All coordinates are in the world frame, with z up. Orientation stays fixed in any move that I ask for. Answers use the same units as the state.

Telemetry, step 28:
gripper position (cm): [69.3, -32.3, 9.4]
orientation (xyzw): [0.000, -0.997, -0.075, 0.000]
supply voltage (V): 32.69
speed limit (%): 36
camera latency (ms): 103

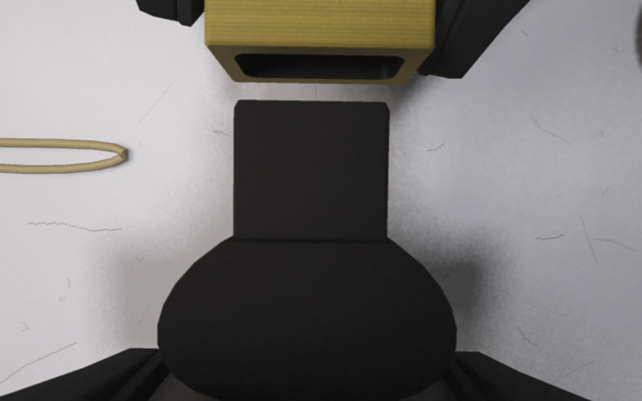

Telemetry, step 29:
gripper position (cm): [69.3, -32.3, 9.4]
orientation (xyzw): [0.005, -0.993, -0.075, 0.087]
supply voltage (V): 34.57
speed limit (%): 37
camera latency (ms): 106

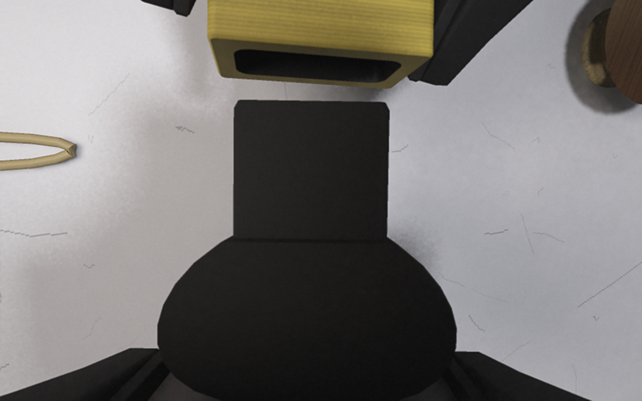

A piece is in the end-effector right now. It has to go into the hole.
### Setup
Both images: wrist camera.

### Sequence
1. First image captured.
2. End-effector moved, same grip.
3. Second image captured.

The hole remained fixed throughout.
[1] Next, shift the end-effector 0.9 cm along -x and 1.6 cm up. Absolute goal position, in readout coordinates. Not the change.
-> [68.4, -32.3, 11.0]
